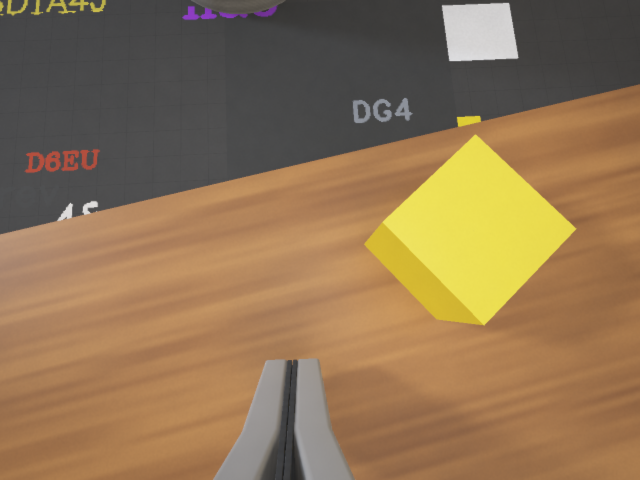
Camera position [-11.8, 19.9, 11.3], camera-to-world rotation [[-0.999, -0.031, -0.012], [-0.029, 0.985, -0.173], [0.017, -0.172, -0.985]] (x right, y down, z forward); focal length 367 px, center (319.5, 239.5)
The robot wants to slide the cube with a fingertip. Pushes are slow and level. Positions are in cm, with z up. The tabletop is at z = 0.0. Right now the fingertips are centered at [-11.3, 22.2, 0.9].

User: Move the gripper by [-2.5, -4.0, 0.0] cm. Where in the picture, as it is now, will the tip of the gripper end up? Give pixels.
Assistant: [387, 245]

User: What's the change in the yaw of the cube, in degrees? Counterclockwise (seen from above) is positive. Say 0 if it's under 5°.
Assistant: -25
